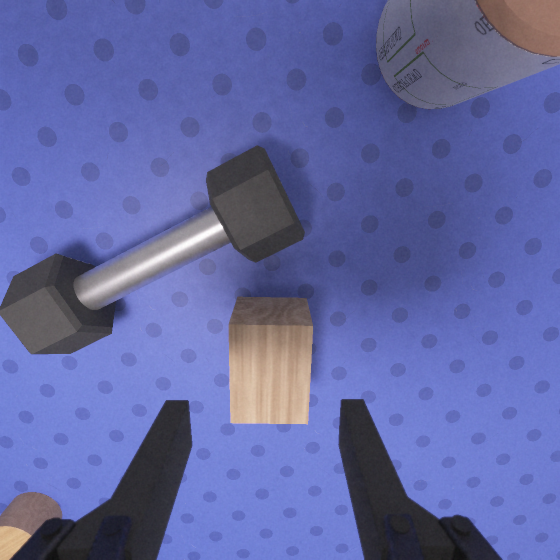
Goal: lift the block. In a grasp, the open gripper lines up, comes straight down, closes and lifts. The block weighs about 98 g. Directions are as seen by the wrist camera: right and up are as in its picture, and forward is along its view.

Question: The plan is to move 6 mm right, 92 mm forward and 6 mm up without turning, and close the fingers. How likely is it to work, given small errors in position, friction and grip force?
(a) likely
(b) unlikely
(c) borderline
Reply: c

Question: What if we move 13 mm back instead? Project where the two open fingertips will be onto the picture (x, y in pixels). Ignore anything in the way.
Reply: [182, 437] and [345, 436]

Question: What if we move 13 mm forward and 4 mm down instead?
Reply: [198, 421] and [334, 421]

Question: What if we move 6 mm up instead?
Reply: [190, 409] and [339, 408]
